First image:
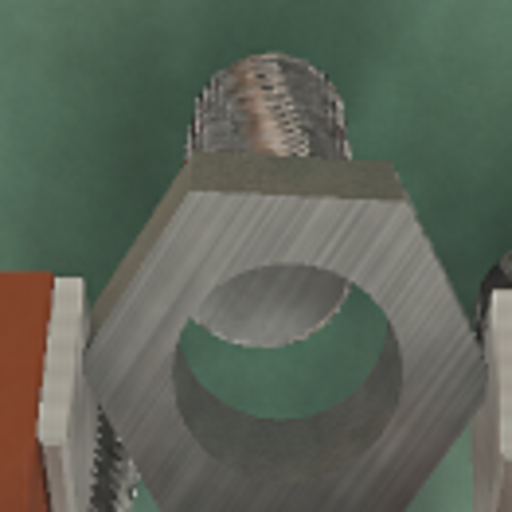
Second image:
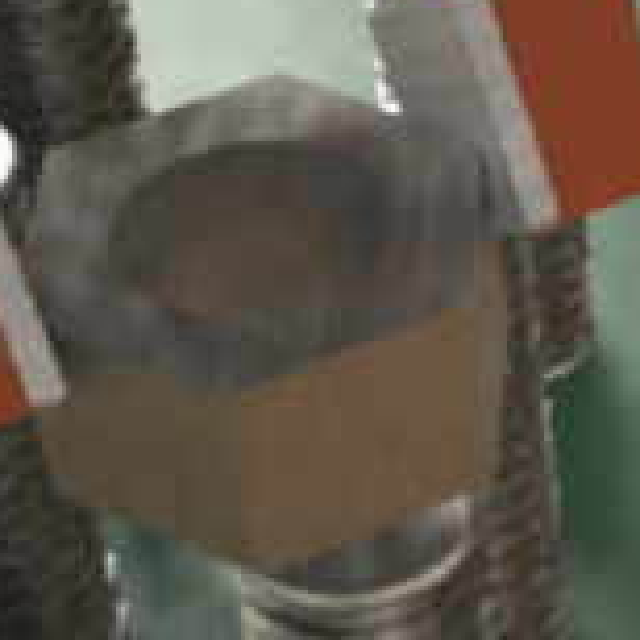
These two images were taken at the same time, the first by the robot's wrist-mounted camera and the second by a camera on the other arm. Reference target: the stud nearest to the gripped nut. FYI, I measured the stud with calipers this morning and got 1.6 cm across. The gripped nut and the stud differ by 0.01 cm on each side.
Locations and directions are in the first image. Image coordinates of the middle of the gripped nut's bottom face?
[282, 320]
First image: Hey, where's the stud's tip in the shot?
[260, 258]
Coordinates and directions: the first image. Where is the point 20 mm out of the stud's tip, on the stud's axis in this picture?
[254, 342]
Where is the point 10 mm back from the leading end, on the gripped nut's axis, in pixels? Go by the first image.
[286, 359]
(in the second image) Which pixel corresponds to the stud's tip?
[351, 518]
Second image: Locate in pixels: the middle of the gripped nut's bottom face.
[288, 408]
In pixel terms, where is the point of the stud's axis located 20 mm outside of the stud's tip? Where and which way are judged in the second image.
[308, 246]
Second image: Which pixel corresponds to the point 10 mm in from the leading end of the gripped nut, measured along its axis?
[261, 276]
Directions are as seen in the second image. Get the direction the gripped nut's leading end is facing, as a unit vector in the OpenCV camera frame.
[0.01, 0.65, 0.76]
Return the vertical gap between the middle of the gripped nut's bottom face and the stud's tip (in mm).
7.5
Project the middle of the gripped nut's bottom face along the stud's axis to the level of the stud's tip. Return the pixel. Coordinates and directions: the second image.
[305, 506]
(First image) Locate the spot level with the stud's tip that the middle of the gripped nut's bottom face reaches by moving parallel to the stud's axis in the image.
[283, 289]
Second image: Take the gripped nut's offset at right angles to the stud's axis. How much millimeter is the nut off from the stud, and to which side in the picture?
2.7 mm to the left
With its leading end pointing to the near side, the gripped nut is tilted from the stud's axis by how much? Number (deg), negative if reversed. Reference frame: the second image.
-3
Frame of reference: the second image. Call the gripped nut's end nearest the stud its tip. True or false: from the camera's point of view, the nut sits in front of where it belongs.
False
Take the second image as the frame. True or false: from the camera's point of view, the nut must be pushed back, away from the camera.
False
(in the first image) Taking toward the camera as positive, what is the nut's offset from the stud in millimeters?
-2.5 mm
